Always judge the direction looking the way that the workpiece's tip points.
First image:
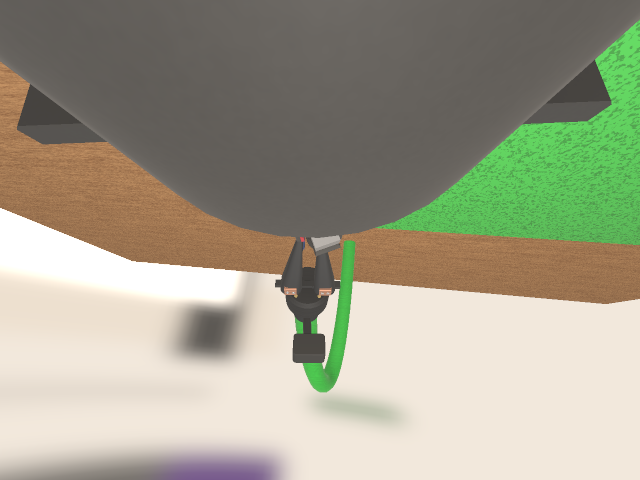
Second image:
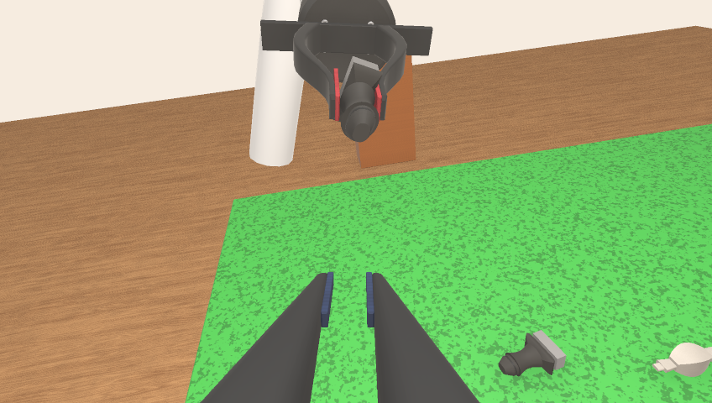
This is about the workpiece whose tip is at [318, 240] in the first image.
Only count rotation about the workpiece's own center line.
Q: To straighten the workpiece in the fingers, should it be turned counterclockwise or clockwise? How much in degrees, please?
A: Clockwise, 17°
